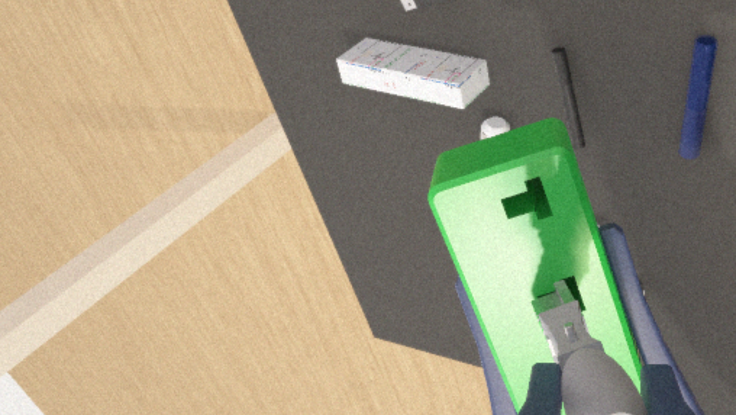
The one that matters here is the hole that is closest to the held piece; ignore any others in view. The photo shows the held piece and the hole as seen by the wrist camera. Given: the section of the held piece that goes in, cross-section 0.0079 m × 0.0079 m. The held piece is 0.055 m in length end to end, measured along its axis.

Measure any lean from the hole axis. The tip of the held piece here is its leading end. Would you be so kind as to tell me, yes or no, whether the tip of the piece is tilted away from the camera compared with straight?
Yes
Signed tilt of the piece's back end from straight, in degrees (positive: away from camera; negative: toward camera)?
-6°
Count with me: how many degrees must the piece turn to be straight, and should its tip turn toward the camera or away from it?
6 degrees, toward the camera.
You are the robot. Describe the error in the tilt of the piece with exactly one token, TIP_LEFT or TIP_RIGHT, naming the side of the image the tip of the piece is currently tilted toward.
TIP_LEFT
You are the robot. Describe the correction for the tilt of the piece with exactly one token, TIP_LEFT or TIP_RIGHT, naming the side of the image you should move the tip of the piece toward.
TIP_RIGHT
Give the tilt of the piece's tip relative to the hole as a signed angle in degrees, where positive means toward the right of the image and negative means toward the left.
-9°
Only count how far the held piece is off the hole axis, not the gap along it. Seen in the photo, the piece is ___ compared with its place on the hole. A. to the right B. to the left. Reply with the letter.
B
